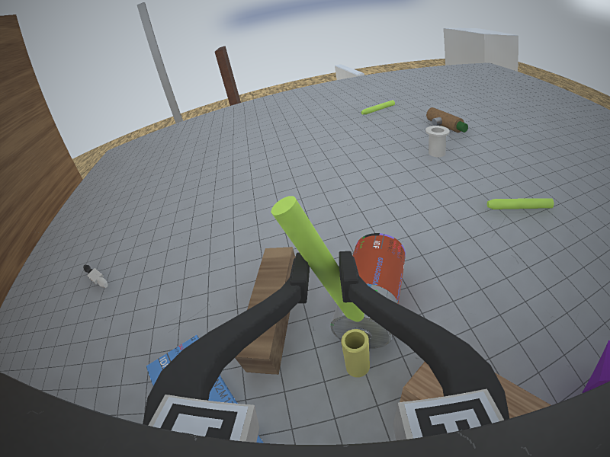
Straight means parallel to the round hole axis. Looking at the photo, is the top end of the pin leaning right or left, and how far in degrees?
Left, 16.9°

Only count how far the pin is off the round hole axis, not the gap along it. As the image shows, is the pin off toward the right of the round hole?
Yes

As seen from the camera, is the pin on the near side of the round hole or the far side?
far

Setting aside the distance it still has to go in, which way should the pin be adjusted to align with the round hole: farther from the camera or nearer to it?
Nearer

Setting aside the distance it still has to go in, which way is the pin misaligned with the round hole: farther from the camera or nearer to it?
Farther
